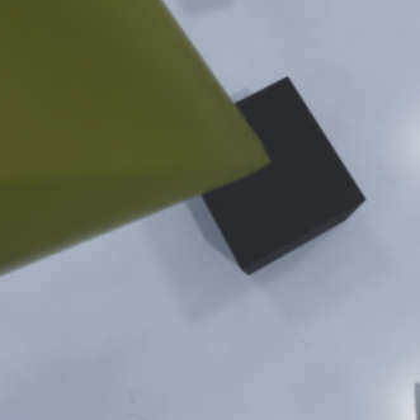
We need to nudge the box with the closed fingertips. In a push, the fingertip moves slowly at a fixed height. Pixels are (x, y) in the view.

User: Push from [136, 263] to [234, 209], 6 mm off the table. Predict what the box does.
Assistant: It slides along with almost no turn.
